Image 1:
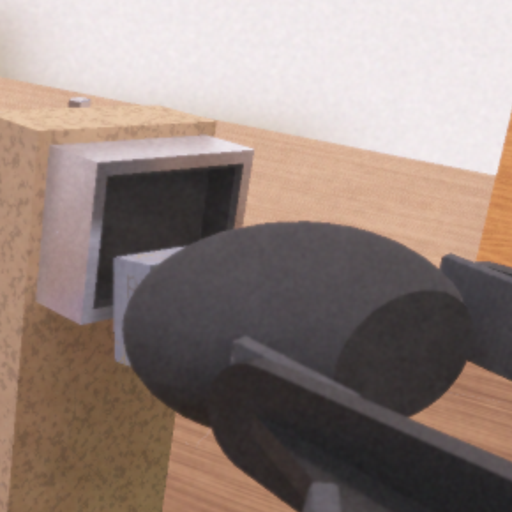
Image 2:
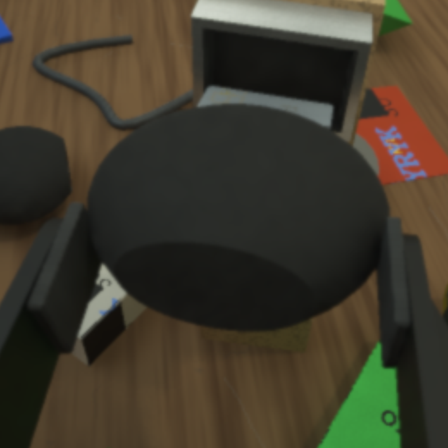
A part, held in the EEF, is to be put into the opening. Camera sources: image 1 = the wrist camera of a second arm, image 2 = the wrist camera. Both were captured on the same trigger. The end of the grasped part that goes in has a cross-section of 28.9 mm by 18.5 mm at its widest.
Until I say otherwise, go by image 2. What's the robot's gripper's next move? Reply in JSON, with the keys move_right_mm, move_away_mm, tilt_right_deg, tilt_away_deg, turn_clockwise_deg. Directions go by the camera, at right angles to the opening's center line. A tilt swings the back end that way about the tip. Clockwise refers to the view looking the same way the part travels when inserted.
{"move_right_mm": -0.3, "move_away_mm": -11.0, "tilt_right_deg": 3, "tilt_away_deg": 9, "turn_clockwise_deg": 1}
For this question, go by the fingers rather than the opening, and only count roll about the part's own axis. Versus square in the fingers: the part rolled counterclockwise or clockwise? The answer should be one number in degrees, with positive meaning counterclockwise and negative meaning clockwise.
-4.6
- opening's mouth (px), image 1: (171, 233)
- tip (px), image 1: (172, 296)
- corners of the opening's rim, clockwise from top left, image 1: (110, 181), (239, 168), (223, 279), (97, 303)
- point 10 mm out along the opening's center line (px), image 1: (210, 249)
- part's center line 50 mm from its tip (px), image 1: (401, 354)
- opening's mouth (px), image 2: (276, 83)
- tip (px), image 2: (268, 127)
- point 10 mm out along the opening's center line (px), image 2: (270, 110)
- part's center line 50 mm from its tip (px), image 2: (216, 283)
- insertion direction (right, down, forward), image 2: [0.08, -0.65, 0.75]
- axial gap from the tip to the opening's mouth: 3.1 mm
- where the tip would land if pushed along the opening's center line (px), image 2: (270, 119)
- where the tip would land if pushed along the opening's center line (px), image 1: (160, 291)
